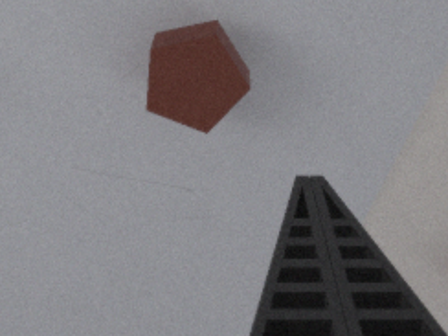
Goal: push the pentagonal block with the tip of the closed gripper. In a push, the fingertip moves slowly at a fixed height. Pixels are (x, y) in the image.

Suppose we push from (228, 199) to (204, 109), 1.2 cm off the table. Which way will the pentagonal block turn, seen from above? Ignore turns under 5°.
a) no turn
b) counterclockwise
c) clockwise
a
